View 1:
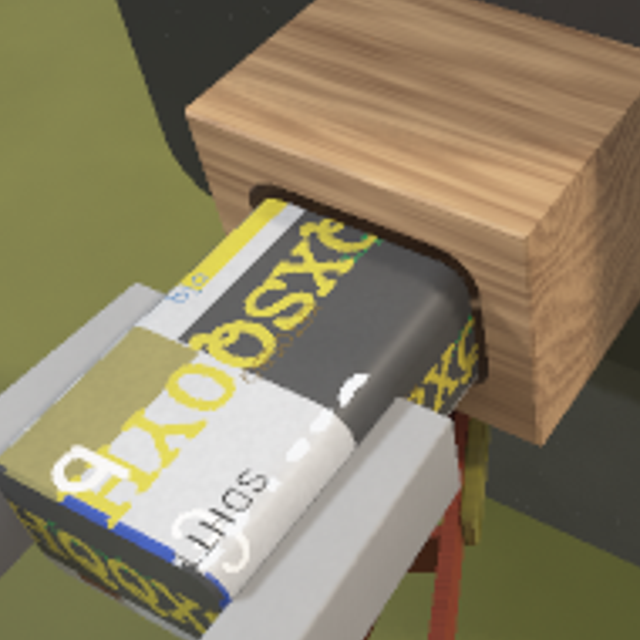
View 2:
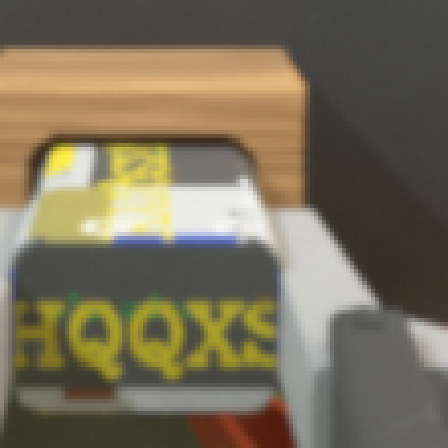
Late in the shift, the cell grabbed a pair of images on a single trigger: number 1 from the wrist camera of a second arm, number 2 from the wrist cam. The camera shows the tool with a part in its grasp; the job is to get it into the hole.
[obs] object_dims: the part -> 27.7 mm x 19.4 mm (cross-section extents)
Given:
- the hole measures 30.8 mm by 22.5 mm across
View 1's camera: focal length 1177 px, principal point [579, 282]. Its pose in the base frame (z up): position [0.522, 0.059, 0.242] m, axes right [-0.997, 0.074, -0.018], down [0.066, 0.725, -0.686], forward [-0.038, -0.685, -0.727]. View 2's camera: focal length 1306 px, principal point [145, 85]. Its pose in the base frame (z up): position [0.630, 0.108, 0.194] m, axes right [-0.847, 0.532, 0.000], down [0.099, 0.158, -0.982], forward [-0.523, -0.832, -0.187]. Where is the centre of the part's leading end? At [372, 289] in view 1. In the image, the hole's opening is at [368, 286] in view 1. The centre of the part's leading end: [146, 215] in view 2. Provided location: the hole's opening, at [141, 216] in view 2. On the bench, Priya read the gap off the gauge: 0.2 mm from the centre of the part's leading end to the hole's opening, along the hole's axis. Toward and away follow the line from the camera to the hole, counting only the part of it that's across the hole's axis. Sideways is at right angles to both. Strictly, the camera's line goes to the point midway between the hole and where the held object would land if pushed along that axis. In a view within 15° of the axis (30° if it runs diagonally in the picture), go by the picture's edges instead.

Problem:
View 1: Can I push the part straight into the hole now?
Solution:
Yes. It's lined up and straight, so slide it straight in.
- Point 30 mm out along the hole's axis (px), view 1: [192, 484]
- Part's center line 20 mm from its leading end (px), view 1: [261, 415]
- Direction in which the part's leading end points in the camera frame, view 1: [0.47, -0.65, 0.60]
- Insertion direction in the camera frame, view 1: [0.47, -0.65, 0.60]
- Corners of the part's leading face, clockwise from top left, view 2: [45, 148], [247, 148], [245, 281], [47, 281]
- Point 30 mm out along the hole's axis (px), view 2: [139, 293]
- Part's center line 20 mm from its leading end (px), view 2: [146, 263]
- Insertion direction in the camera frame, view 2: [0.00, -0.19, 0.98]
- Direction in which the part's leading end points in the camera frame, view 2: [0.00, -0.19, 0.98]
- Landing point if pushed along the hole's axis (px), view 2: [146, 215]
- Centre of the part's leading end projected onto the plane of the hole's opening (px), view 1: [373, 288]
